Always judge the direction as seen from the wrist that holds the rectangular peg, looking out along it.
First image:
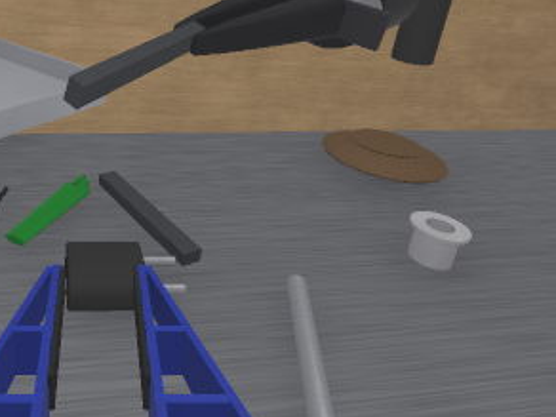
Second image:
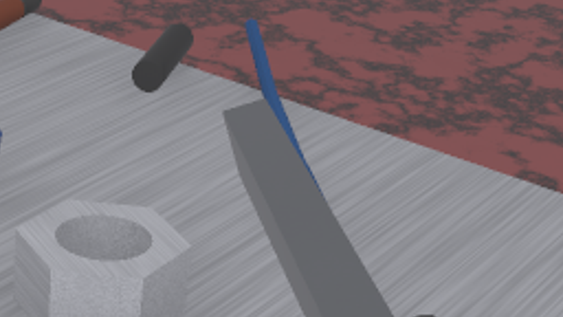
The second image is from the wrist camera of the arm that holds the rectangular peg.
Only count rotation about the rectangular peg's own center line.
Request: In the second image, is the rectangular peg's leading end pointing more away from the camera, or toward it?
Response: Away

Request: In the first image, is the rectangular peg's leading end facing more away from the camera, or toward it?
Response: Toward

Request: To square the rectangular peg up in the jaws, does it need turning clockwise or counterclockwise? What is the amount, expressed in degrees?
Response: Clockwise, 13°
